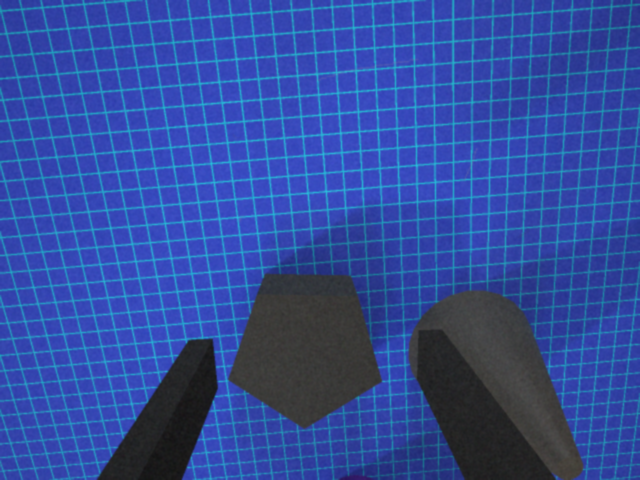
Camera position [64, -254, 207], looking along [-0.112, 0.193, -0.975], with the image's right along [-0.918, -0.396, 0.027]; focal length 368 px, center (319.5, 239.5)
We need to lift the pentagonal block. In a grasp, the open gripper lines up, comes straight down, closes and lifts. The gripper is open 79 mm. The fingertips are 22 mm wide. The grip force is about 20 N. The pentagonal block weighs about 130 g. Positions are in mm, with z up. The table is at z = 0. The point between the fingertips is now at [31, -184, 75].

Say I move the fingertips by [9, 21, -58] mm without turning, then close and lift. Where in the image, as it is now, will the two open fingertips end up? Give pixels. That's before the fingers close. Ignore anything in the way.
[214, 330] and [356, 324]

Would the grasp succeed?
No.

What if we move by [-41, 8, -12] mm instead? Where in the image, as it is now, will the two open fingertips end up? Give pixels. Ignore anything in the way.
[304, 393] and [482, 385]

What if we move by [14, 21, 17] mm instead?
[146, 422] and [368, 413]

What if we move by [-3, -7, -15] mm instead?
[237, 331] and [420, 324]

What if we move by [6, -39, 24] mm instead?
[222, 291] and [476, 281]
